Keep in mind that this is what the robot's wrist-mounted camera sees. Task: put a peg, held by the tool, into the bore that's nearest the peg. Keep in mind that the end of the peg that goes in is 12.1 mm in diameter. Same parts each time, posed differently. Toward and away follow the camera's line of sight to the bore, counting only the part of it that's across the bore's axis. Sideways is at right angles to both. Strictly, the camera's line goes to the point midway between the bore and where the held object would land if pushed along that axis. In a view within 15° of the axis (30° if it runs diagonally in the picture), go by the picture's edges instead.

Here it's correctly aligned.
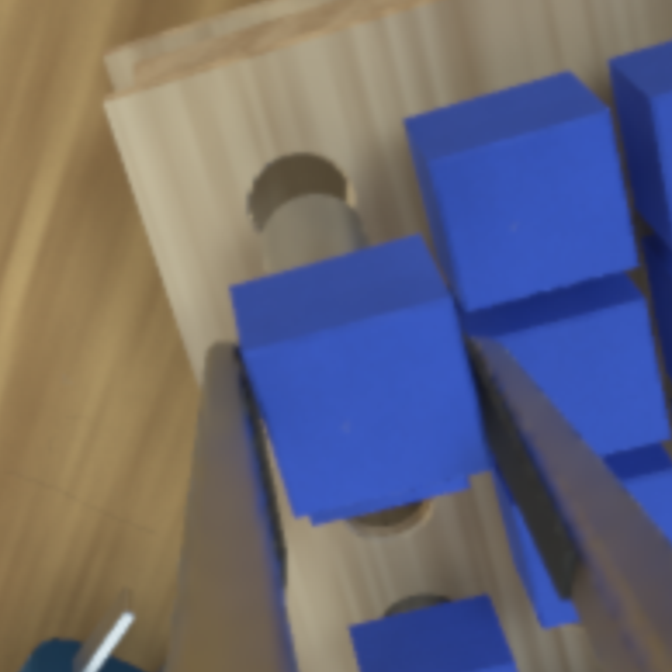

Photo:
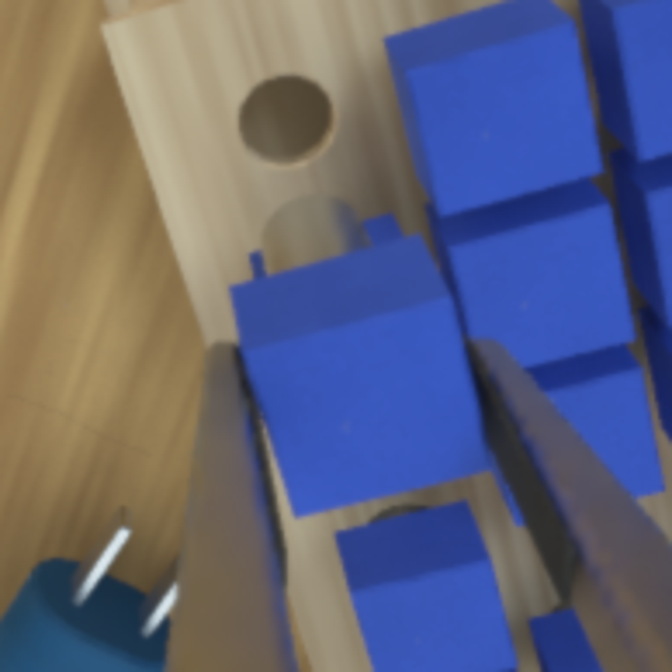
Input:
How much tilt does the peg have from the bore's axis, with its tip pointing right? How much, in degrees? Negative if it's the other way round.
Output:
0
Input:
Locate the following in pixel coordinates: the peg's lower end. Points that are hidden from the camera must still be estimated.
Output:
(312, 238)
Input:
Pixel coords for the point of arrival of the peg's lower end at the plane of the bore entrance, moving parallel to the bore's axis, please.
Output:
(286, 162)
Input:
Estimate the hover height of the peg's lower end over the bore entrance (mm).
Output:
23.8

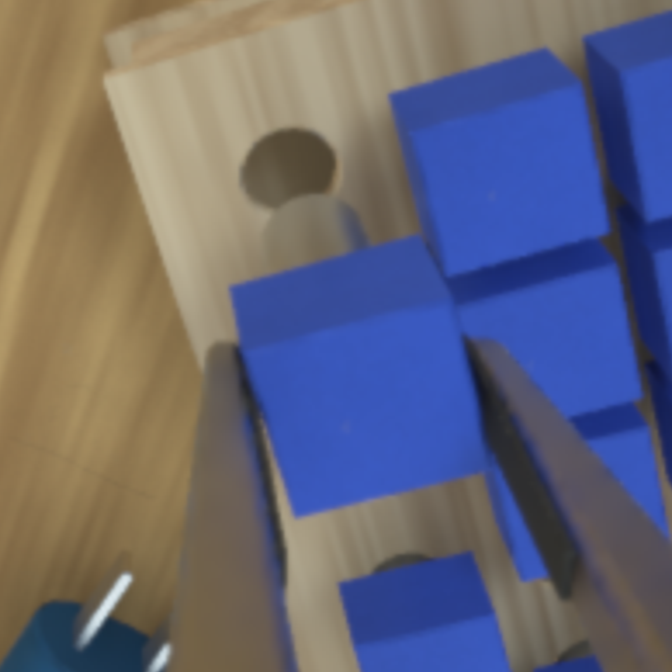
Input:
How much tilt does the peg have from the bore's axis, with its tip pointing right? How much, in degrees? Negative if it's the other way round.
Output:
0
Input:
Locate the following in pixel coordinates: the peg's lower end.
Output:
(312, 238)
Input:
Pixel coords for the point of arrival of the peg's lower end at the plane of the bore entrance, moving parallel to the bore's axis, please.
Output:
(290, 174)
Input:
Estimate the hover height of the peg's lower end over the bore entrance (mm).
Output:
19.7

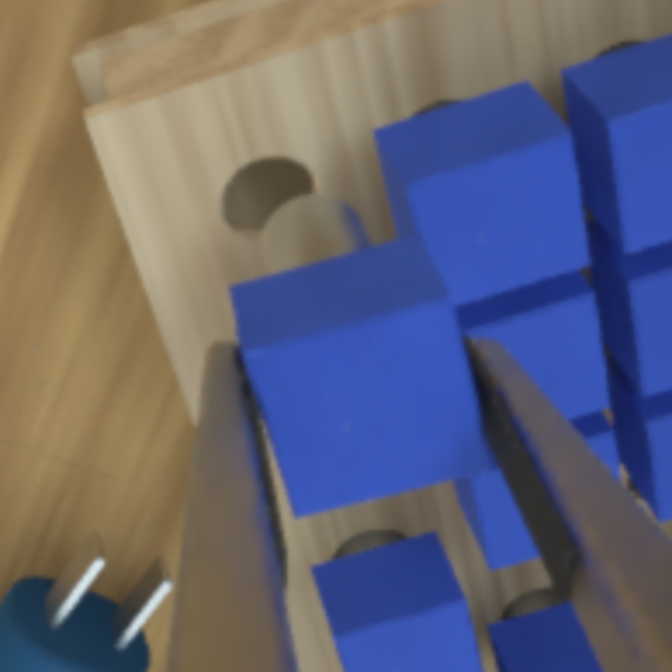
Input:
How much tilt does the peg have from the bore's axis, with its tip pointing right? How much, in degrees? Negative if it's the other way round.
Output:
3
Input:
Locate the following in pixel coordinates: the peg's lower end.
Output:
(312, 238)
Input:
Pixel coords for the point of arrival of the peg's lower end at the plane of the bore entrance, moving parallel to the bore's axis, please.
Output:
(277, 161)
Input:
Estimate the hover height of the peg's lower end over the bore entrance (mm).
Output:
18.3

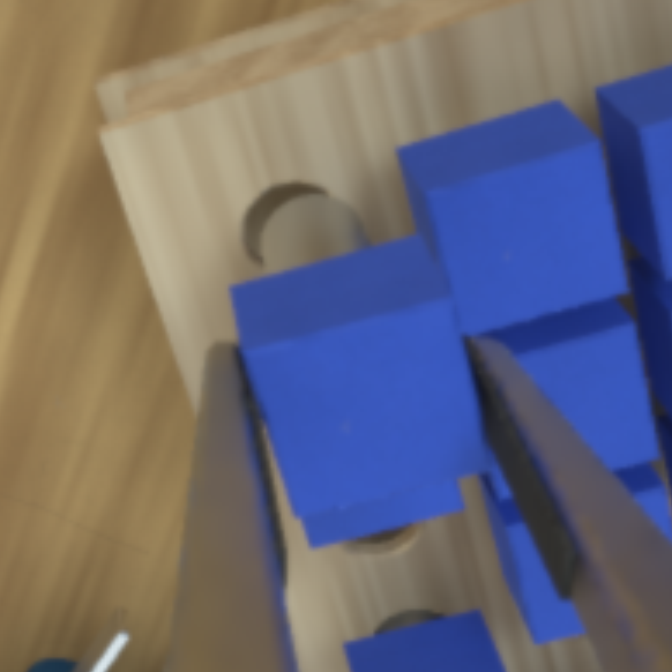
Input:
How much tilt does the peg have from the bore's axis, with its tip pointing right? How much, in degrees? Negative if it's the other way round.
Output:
2
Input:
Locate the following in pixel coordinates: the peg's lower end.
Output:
(312, 238)
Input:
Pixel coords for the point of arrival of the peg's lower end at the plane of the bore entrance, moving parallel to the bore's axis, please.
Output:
(296, 200)
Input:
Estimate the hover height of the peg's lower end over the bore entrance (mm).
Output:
11.3

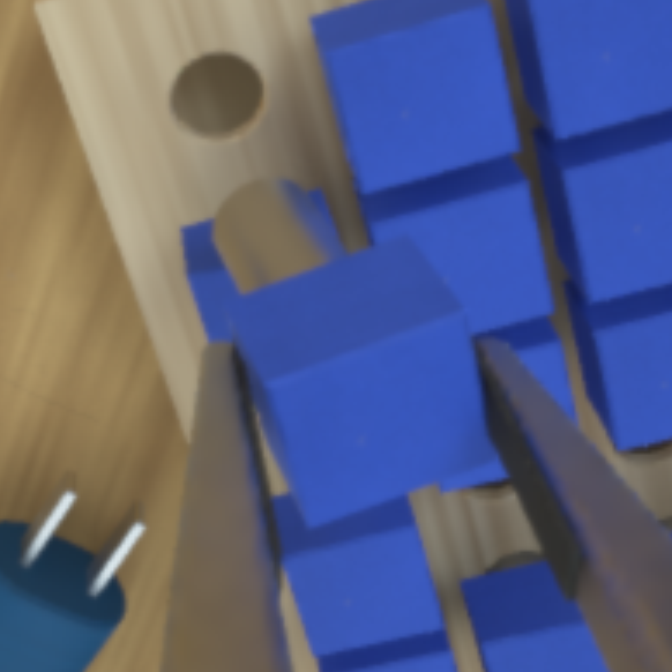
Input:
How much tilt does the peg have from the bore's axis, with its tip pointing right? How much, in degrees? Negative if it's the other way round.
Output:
-10
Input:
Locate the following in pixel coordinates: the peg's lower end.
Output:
(260, 219)
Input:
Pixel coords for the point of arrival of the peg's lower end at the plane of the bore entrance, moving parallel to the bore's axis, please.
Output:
(238, 125)
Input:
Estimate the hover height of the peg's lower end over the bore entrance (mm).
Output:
28.4

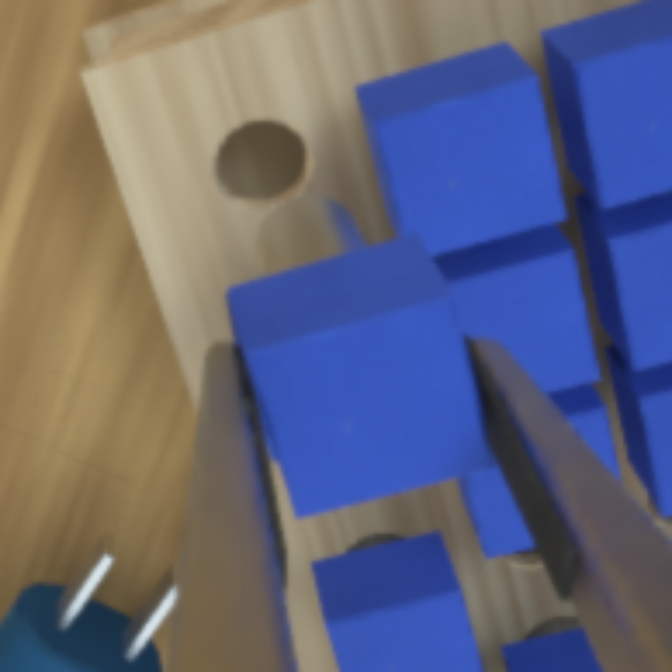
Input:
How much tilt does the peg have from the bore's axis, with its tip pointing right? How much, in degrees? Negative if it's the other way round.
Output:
-1
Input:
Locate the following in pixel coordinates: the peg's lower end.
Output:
(305, 239)
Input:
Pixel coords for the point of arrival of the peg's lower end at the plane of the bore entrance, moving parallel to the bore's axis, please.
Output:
(279, 157)
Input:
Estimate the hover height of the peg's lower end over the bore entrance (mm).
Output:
26.1

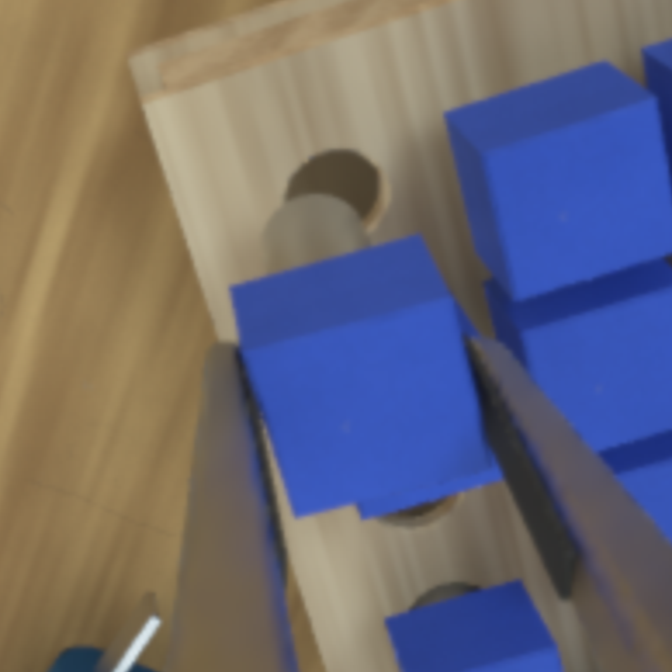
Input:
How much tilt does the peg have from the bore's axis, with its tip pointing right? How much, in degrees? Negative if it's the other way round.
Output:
4
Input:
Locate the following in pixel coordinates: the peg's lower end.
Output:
(312, 238)
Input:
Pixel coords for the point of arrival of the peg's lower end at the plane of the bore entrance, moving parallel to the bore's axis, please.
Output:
(292, 200)
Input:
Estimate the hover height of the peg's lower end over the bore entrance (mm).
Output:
11.3
